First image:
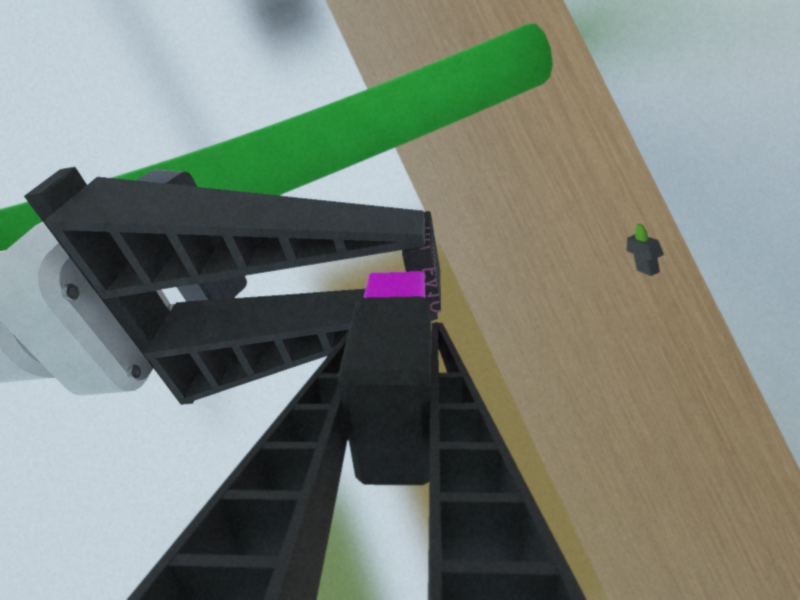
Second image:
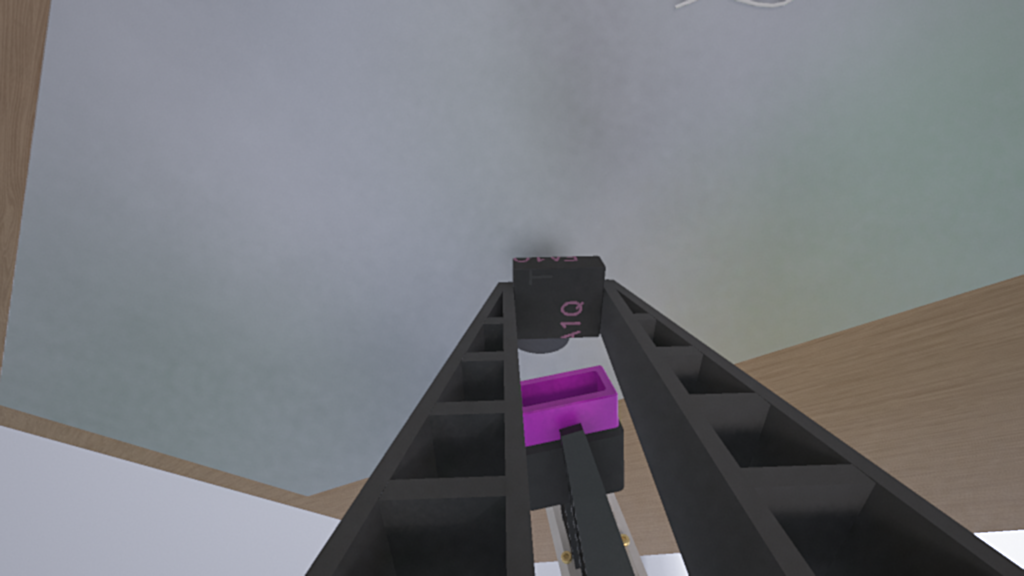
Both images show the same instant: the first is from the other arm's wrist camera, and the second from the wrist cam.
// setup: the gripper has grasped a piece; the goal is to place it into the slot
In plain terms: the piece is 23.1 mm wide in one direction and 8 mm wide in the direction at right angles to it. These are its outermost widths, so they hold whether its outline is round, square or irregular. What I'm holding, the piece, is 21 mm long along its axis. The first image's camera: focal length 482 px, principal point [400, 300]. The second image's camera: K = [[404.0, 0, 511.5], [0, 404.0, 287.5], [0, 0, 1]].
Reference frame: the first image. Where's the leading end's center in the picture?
[422, 283]
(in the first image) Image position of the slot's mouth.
[399, 319]
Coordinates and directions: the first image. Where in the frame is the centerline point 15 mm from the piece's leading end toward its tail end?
[423, 253]
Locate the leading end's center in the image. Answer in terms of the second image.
[555, 331]
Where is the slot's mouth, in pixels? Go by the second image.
[560, 388]
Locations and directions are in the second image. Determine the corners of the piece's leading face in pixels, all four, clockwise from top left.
[513, 324], [593, 322], [600, 337], [514, 340]
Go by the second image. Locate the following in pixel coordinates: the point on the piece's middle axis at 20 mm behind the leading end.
[557, 264]
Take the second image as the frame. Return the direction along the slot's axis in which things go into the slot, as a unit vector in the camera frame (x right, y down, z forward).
[0.13, 0.88, 0.45]
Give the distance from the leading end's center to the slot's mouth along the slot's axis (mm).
15.5 mm
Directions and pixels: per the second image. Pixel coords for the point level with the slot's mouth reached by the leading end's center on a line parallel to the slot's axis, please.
[559, 374]
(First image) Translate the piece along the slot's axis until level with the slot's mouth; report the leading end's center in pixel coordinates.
[421, 315]
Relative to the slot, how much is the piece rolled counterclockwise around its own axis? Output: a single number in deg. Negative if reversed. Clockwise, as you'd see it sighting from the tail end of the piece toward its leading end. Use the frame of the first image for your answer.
-7
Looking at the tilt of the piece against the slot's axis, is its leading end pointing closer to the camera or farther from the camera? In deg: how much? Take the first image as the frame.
farther, 7 degrees
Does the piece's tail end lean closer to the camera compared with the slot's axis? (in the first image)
yes
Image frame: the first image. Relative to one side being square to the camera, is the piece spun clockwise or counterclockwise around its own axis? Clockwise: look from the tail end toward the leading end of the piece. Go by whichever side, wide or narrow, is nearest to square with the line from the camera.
clockwise
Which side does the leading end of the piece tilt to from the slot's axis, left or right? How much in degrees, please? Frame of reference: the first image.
right, 1 degree
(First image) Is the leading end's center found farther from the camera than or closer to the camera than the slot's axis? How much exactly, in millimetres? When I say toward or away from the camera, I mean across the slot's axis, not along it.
closer, 1.8 mm
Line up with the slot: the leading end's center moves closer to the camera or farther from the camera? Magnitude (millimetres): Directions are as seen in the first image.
farther, 1.8 mm
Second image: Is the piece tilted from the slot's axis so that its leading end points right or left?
left
